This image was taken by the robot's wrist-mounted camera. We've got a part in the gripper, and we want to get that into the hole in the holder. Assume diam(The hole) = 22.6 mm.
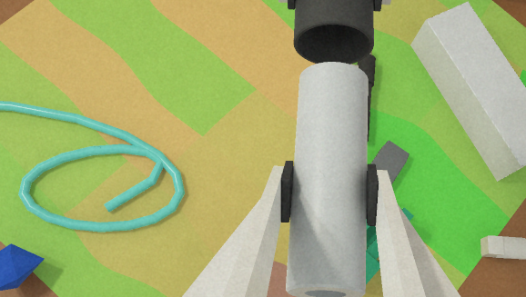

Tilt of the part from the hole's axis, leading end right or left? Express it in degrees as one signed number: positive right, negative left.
1
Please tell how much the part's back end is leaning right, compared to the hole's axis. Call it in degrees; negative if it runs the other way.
-1
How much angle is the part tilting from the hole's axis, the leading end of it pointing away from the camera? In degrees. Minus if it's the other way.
1
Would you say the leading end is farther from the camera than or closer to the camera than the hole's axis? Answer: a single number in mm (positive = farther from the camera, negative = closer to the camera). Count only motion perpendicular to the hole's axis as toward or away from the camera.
-2.0
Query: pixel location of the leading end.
(333, 80)
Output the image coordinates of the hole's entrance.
(333, 45)
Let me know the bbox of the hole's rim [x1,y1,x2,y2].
[297, 24, 370, 64]
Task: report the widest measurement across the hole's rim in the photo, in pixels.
72 px
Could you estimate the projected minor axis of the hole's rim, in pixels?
40 px
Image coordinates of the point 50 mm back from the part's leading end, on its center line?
(327, 244)
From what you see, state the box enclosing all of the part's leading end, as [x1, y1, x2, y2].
[299, 61, 367, 97]
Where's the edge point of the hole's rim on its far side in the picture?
(333, 64)
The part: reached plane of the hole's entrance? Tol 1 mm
no
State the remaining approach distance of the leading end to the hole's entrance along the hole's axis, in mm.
13.5 mm
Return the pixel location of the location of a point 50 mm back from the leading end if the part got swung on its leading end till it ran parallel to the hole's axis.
(330, 245)
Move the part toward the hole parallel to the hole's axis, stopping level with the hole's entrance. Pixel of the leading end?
(334, 42)
